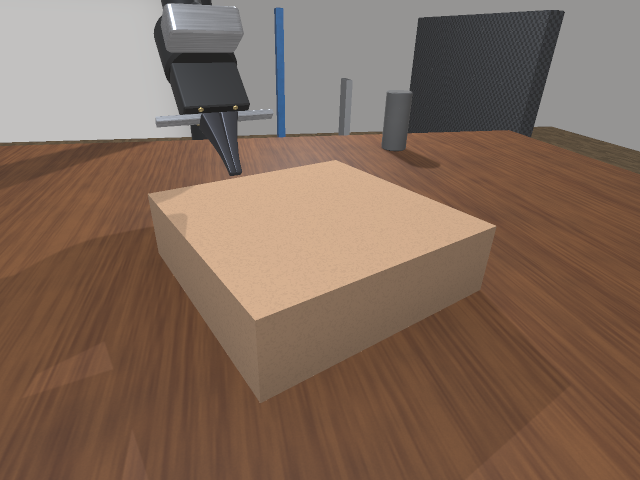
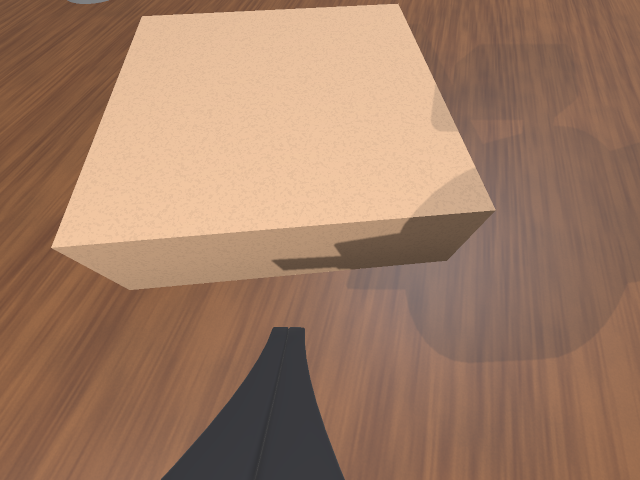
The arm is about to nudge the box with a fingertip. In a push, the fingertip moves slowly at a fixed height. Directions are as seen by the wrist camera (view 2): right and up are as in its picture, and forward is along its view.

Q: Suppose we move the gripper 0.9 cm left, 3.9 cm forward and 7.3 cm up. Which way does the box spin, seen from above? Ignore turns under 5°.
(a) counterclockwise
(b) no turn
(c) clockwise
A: b

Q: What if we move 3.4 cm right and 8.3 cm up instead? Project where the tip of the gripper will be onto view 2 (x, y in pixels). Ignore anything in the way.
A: (379, 109)

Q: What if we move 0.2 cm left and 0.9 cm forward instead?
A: (286, 325)

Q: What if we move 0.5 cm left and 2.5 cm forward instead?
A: (285, 314)

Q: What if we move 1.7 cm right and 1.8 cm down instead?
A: (336, 379)

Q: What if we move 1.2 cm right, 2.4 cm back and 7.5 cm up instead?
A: (323, 97)
